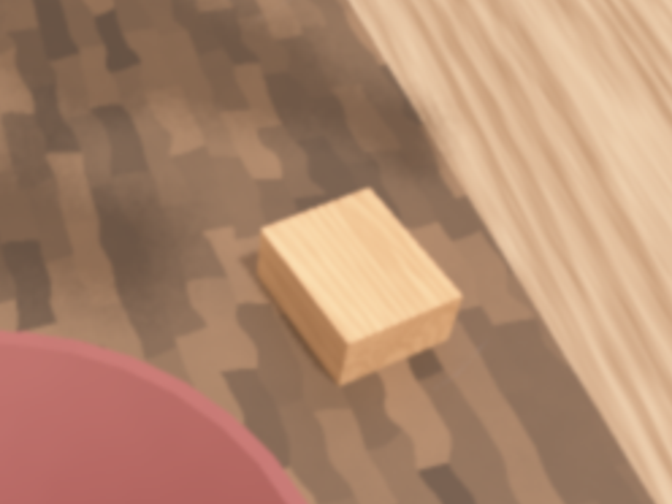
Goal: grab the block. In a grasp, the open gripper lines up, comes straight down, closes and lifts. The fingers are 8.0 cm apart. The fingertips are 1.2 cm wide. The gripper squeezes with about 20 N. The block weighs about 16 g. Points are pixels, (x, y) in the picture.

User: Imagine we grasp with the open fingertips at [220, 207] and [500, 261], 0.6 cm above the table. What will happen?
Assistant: A finger catches its edge, and pushes it aside.
